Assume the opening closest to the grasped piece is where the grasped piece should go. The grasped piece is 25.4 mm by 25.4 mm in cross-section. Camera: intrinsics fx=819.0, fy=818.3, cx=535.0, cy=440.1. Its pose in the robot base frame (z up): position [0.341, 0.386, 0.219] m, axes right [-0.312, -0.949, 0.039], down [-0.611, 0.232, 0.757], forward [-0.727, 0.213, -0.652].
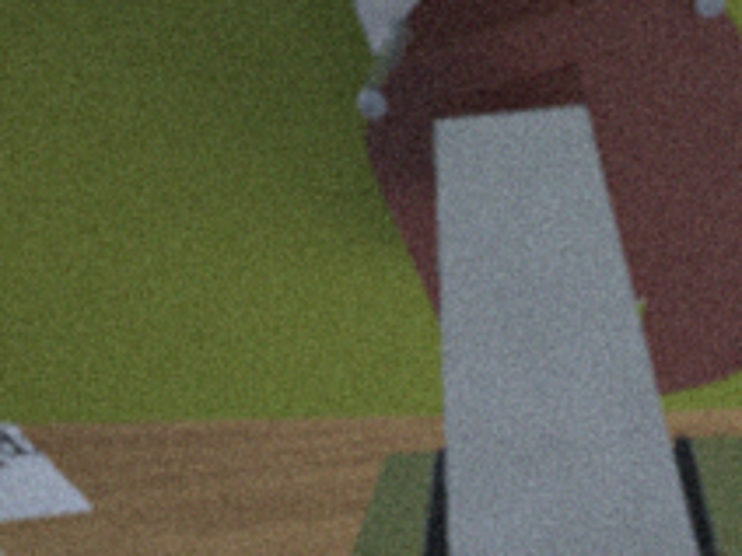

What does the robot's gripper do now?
Swing the grasped piece's rear end 5 degrees to the left and 8 degrees nearer to the camera, pivoting on its tip. Roll it 13 degrees anticlockwise, as seen from its rear end. Shift the grasped piece 1 mm to the right. Then push it straight in.

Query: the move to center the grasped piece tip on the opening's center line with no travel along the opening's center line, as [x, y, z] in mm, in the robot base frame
[-0.7, -1.3, 0.1]

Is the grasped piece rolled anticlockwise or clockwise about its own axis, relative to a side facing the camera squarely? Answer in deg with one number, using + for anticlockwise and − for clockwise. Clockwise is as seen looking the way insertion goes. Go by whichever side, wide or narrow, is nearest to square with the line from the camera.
-3

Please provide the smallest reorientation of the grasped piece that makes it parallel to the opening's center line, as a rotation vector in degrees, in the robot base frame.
[-2, 10, 0]

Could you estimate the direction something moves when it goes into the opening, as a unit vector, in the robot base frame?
[-0.12, 0.00, -0.99]

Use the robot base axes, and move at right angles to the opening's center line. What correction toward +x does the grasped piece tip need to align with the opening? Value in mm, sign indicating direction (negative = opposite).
-1

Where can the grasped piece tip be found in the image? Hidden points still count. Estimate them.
[515, 176]

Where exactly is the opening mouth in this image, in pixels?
[523, 150]

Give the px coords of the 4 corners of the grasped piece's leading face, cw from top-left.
[440, 122], [580, 108], [581, 223], [458, 236]

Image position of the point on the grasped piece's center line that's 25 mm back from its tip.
[527, 265]

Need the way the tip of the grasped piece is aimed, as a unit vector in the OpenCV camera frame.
[-0.09, -0.78, 0.62]

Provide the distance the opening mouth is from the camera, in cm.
16.6 cm

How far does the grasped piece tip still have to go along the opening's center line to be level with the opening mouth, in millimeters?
12 mm

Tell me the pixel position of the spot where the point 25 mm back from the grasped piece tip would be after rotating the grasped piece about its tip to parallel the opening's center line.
[513, 246]

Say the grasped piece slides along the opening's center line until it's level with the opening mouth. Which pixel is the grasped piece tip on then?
[516, 149]
